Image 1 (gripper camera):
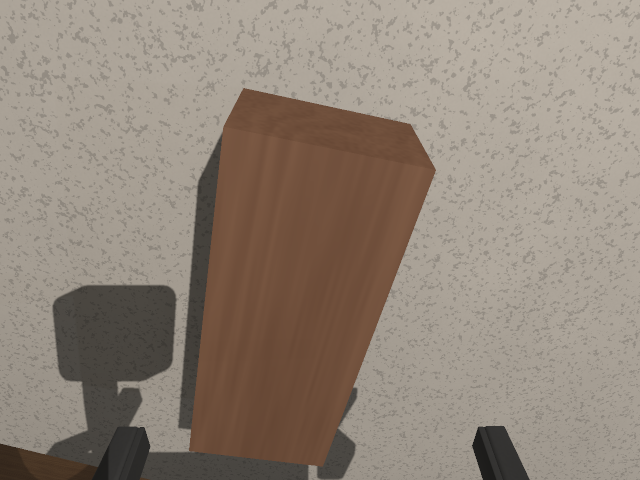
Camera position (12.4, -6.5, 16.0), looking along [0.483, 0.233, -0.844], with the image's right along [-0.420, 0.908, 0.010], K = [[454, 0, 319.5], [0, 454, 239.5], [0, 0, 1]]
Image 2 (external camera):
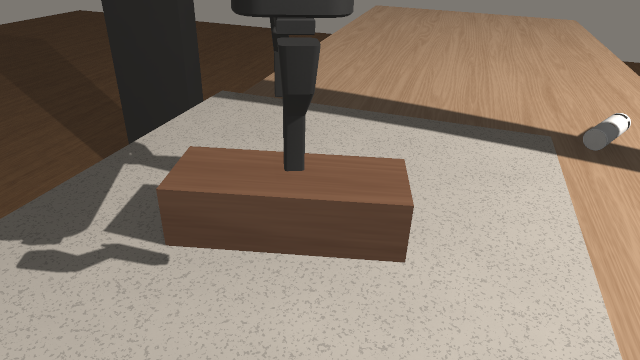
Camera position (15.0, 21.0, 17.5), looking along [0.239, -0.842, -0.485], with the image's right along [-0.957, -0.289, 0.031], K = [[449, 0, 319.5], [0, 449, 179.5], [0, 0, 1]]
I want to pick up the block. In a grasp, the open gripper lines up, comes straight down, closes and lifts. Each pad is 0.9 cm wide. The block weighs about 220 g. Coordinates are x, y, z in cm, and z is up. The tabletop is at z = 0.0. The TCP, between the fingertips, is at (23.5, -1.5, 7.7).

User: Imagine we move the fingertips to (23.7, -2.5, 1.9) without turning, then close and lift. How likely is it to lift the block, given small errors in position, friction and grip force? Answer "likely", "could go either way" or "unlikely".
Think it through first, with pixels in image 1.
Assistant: Open fingertips: (166, 302) and (408, 303)
Their height above the table: 1.9 cm
Way in: clear.
The fingers overlap it by 2.2 cm from their tips.
Width at the pads: 6.3 cm
Once gripped, the pads press on it about 10° from head-on.
Weight: about 220 g
Center of mass: (288, 303), 0.1 cm horizontally from the middle of where it's gripped
The pads can hold that.
Answer: likely

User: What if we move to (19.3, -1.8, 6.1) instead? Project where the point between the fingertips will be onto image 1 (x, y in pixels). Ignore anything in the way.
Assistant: (366, 296)

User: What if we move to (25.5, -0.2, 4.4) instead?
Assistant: (323, 395)

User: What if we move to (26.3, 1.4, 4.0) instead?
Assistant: (349, 408)

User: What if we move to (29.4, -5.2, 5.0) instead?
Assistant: (165, 433)
